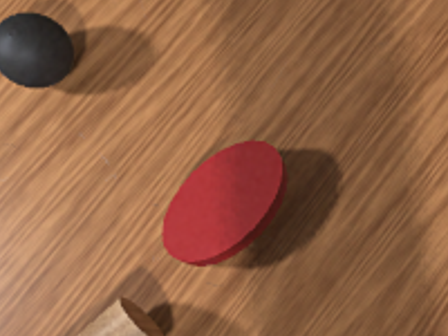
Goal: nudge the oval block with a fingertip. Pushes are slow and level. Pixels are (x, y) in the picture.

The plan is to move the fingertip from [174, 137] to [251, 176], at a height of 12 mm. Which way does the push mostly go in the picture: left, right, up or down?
right

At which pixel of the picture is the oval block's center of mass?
[227, 203]

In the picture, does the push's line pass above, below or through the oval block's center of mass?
Above it

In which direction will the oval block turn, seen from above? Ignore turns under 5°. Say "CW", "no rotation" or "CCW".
CW
